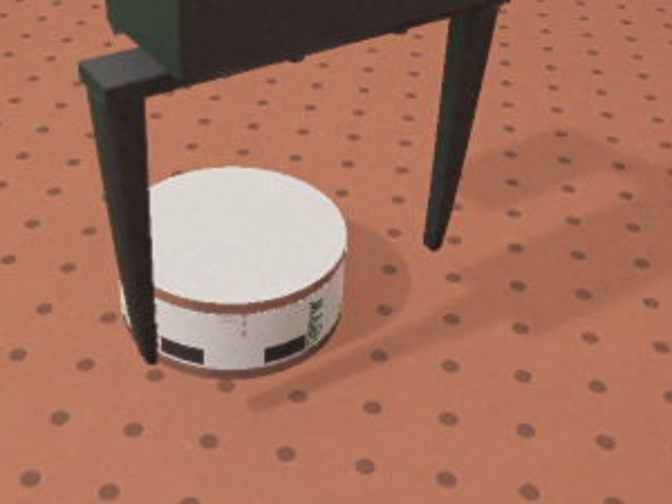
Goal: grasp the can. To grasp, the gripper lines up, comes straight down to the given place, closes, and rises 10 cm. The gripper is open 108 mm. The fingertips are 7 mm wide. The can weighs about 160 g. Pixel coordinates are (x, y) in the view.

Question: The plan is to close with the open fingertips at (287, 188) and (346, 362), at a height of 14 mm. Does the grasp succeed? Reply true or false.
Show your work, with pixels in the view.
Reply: Way in: clear.
The fingers overlap it by 21 mm from their tips.
They meet a corner or a slope.
That's too steep for friction to hold.
Answer: false
